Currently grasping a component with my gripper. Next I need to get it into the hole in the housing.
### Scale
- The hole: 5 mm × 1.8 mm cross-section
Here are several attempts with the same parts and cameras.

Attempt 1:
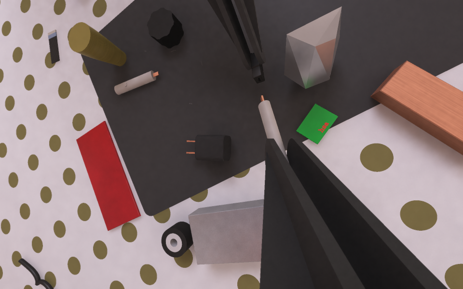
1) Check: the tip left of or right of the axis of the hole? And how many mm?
0 mm
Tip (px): (261, 96)
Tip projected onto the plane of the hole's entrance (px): (258, 76)
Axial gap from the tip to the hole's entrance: 18 mm

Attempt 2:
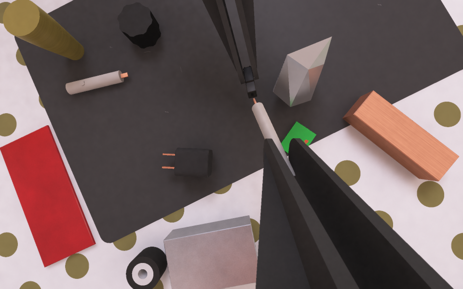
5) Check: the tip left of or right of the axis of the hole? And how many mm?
Right, 1 mm
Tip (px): (254, 99)
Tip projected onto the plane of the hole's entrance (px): (252, 93)
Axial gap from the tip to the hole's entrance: 6 mm

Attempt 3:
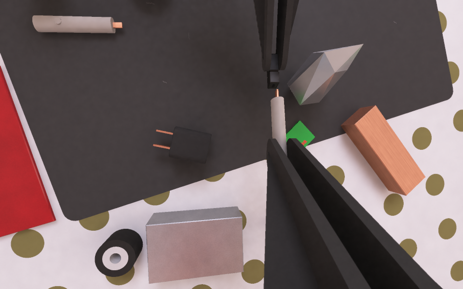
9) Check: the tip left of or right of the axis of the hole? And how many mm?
Right, 2 mm
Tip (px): (276, 90)
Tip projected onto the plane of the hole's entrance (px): (276, 84)
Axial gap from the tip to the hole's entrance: 4 mm

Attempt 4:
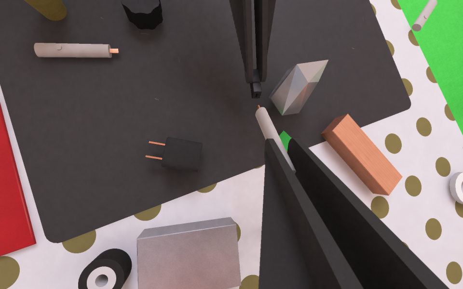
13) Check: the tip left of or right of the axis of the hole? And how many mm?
0 mm
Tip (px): (258, 107)
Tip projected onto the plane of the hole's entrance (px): (256, 96)
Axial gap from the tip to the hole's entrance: 10 mm

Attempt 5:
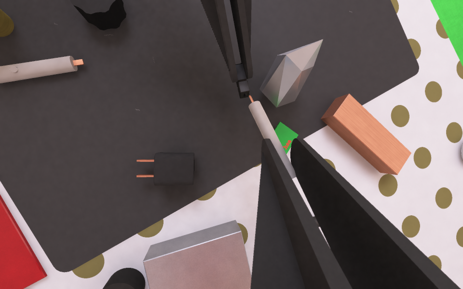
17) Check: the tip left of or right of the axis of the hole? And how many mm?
Right, 3 mm
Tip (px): (250, 96)
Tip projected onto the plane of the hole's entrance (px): (249, 94)
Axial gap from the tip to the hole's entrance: 2 mm
